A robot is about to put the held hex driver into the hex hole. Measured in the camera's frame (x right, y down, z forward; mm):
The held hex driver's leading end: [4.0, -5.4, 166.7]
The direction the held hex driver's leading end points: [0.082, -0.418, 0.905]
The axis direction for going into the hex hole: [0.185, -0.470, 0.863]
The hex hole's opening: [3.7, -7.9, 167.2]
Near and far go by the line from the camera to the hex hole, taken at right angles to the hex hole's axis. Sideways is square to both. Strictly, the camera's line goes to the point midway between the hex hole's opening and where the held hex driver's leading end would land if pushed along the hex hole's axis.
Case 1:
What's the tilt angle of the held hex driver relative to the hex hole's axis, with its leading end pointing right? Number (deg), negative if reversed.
-5
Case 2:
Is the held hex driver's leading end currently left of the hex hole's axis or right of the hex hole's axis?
Right
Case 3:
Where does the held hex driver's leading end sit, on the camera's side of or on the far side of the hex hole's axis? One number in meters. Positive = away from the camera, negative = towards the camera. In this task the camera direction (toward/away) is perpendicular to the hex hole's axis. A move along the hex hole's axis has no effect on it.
0.002
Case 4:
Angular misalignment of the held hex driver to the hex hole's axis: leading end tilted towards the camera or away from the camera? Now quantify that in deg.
Away, 5 degrees
